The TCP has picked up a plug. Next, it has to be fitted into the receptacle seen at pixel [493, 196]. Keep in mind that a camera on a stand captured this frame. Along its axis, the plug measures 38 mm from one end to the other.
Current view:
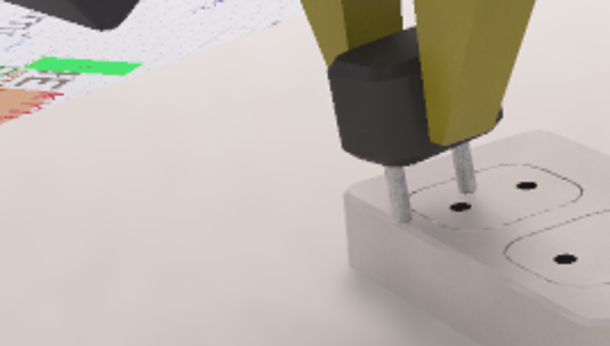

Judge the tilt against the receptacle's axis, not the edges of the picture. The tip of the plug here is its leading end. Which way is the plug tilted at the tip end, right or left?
Right
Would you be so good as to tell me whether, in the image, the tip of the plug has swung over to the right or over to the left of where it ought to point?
It has swung 7° over to the right.
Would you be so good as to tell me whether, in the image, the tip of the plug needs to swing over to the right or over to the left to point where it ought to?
It needs to swing 7° over to the left.
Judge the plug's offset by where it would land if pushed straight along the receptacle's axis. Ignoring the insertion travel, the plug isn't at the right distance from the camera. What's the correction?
Move it farther from the camera.
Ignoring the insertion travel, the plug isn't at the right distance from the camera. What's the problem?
It's too close to the camera.
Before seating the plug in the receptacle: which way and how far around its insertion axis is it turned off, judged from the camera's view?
counterclockwise 4°
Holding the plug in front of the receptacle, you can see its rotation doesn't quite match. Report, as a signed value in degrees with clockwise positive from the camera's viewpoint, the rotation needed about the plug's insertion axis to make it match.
+4 degrees
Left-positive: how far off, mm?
13.2 mm
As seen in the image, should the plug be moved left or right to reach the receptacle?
Right
